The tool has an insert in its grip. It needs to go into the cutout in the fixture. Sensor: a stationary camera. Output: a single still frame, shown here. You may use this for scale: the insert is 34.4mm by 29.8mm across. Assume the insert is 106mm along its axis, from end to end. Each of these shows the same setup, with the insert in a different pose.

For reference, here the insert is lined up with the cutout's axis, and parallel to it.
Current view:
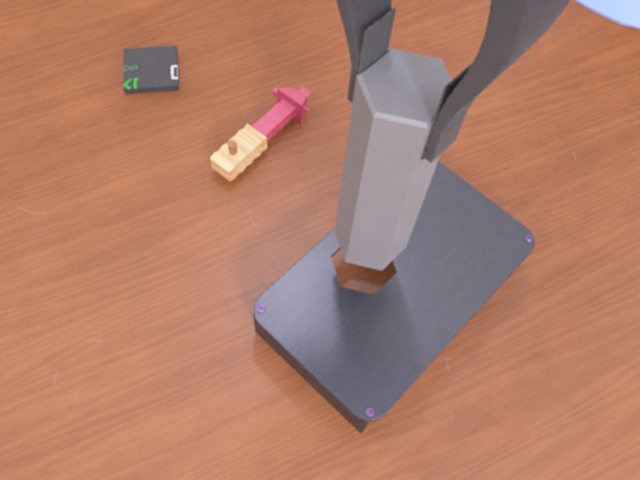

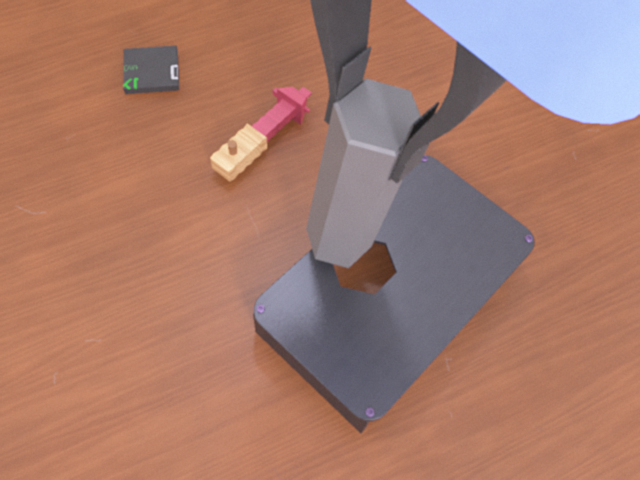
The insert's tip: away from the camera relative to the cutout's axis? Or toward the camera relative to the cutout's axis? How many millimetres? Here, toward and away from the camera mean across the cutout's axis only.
away, 9.4 mm
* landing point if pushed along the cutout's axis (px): (337, 242)

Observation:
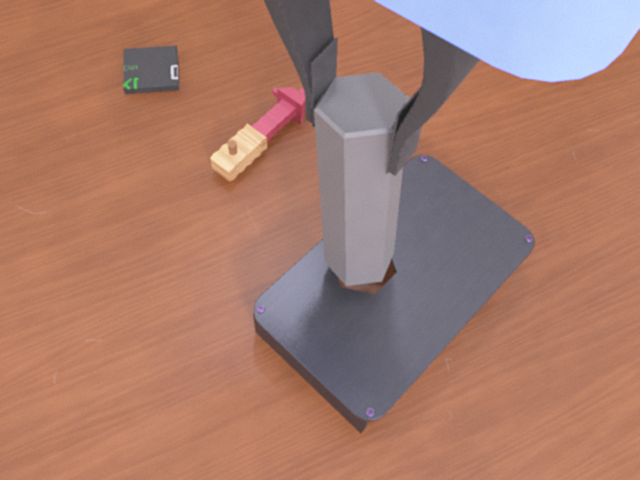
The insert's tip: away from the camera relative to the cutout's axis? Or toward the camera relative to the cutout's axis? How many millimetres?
toward, 2.0 mm
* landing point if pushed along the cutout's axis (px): (357, 266)
